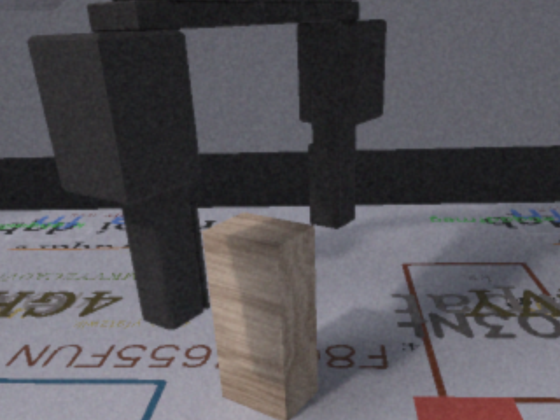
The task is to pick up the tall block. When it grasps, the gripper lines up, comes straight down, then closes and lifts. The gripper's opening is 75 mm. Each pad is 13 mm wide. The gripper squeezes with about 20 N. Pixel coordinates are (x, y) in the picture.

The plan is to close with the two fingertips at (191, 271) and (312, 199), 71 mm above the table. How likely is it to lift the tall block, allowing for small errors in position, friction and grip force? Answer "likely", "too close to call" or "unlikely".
too close to call
